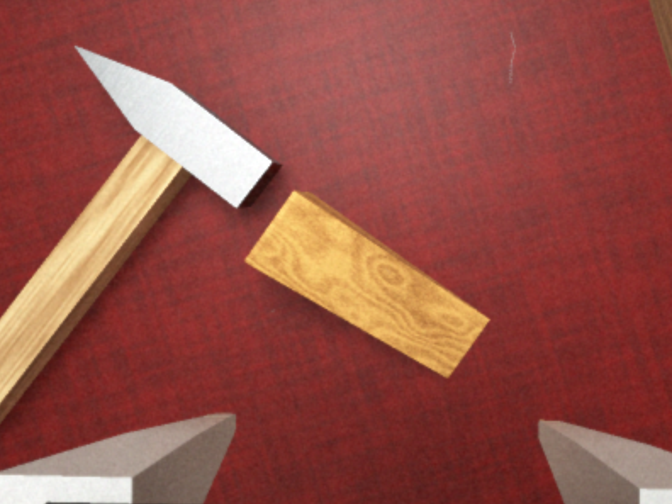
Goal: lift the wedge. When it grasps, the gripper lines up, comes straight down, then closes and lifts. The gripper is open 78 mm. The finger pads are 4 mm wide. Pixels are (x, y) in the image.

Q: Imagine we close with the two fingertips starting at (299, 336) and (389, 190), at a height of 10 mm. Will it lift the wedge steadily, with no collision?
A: Yes
